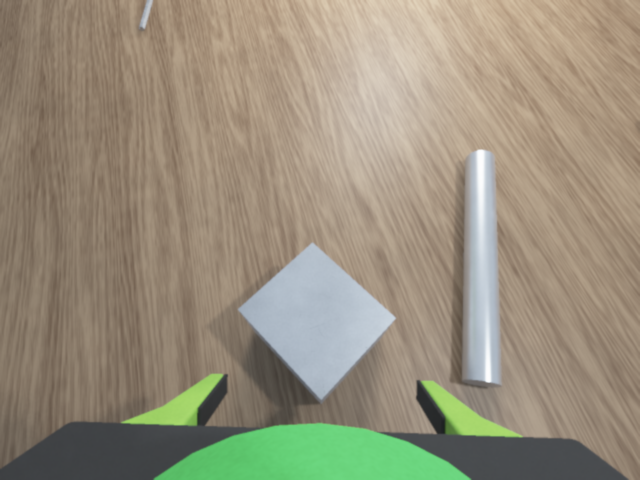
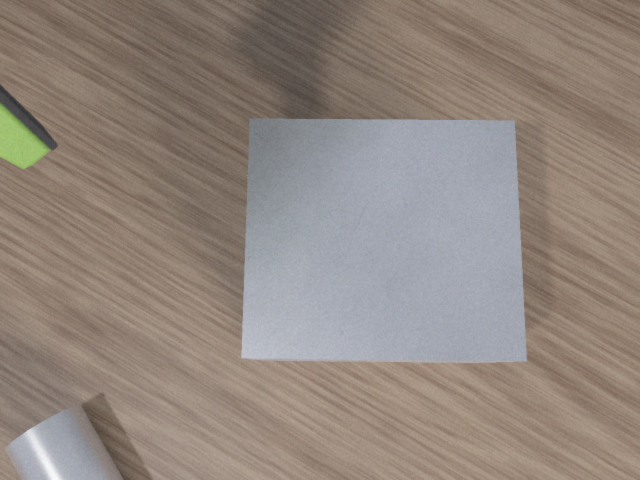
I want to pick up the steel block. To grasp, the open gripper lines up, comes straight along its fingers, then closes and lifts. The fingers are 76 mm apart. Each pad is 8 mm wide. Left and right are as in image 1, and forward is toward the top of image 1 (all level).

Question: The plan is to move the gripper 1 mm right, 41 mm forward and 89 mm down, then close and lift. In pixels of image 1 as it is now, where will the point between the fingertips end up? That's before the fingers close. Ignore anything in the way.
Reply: (322, 330)

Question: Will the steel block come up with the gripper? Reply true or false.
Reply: false
